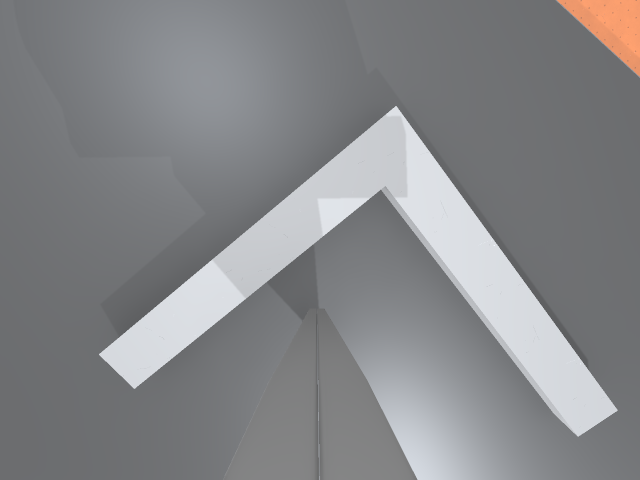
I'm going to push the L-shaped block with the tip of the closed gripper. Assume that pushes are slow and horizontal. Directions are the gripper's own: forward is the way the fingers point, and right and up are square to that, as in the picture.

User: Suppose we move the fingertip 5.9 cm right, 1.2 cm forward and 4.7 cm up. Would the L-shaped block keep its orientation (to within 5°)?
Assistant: Yes.

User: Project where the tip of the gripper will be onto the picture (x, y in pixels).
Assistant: (472, 198)

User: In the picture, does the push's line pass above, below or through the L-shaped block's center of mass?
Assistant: Through it
